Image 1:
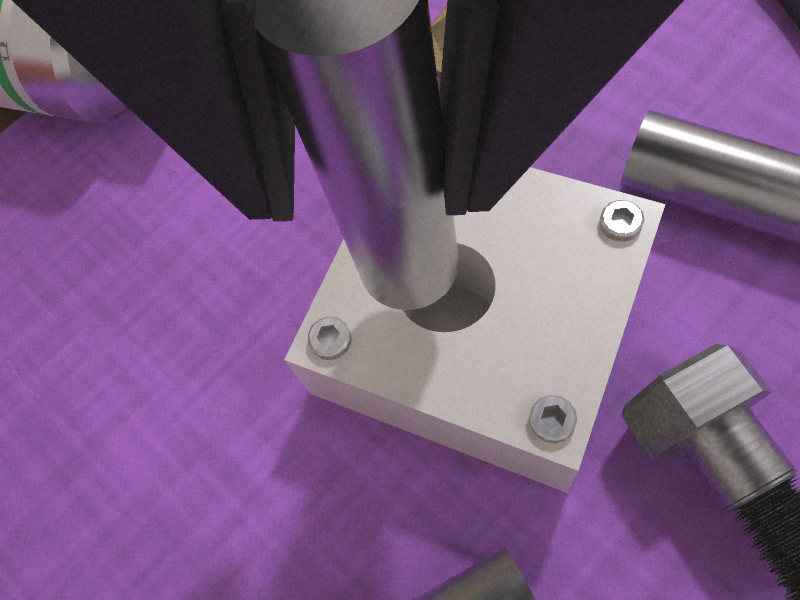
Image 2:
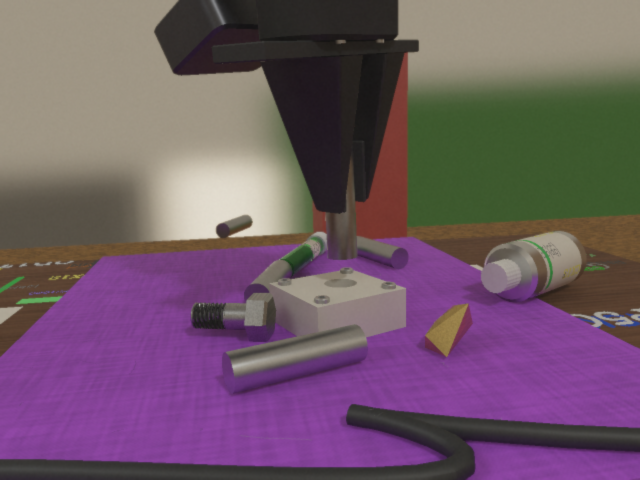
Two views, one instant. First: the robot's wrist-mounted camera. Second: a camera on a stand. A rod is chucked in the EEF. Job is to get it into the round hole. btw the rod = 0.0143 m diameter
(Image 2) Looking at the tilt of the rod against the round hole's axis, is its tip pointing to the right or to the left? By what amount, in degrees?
1° right

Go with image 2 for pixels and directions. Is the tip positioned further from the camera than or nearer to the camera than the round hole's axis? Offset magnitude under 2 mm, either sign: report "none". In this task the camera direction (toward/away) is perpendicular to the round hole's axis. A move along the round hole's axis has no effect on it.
Further

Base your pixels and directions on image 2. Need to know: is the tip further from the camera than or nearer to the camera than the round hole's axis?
Further

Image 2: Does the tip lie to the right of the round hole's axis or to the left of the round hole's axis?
Right

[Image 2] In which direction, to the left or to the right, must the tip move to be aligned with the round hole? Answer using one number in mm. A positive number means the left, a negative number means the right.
1.2

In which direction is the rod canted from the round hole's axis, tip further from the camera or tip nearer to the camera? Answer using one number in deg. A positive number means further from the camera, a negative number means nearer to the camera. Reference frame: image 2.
-1

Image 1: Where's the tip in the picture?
(408, 263)

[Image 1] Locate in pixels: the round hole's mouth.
(445, 286)

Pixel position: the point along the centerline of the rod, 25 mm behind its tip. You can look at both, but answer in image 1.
(383, 169)

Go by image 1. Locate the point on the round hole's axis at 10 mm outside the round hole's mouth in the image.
(441, 256)

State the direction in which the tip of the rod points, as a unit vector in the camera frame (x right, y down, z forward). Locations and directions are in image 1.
[0.12, 0.37, 0.92]

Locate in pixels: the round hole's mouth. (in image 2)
(340, 283)

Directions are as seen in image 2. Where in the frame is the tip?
(342, 256)

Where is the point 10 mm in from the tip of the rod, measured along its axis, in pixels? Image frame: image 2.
(341, 236)

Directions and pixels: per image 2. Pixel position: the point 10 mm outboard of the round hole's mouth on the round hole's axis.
(340, 262)

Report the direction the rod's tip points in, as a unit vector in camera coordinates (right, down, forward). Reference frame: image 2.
[0.05, 0.98, 0.17]

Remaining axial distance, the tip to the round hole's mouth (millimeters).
11.6 mm

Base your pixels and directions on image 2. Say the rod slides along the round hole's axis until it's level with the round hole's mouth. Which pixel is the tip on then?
(343, 280)

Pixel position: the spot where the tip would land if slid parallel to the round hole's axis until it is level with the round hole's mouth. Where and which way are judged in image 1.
(416, 296)

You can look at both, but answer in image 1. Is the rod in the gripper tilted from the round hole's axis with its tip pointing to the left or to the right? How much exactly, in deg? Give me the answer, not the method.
0°

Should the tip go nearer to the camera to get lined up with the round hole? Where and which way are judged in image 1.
No

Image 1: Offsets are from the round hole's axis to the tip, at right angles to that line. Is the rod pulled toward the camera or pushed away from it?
pulled

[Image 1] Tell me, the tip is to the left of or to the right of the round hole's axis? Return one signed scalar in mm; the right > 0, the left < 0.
-4.7

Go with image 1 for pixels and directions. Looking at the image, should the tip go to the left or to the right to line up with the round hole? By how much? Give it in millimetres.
4.7 mm right
